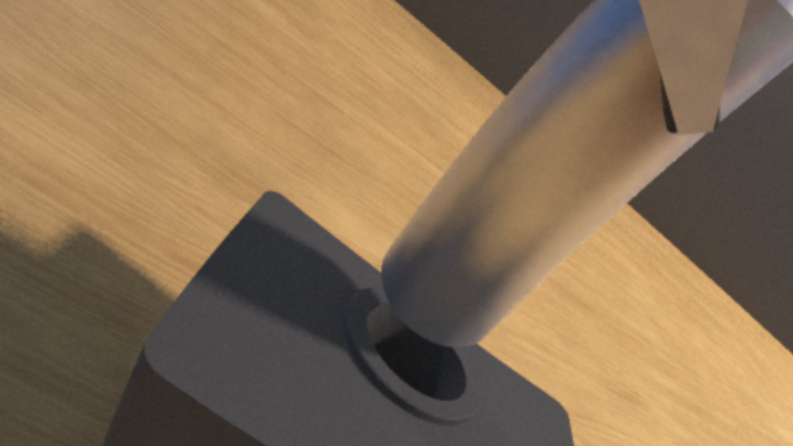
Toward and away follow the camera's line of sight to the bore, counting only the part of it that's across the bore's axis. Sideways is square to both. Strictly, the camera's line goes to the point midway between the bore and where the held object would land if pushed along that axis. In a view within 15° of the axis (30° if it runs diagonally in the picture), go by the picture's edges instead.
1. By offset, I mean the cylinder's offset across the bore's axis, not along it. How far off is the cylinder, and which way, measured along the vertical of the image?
6 mm toward the top

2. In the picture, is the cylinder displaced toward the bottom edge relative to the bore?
No

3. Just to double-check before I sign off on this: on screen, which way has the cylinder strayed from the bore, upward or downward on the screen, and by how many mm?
Upward, 6 mm

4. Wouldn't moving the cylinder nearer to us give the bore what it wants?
No

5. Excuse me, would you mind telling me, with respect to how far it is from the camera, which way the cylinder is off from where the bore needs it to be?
Too near the camera

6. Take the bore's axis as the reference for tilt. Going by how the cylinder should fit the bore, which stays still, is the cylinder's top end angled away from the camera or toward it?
The top end is angled 19.7 degrees toward the camera.
